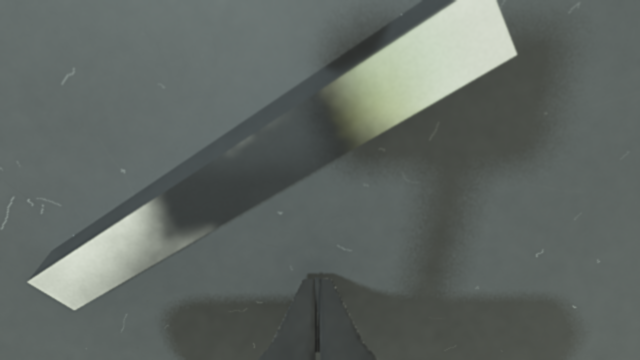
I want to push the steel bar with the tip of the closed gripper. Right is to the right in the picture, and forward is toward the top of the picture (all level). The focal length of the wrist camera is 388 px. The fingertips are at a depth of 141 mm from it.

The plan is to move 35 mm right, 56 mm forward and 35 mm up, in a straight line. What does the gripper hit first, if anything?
Nothing

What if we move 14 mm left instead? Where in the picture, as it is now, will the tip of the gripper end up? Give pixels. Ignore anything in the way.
[278, 284]

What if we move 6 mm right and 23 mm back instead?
[331, 323]

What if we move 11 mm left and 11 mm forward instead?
[284, 263]

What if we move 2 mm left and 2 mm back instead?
[312, 288]
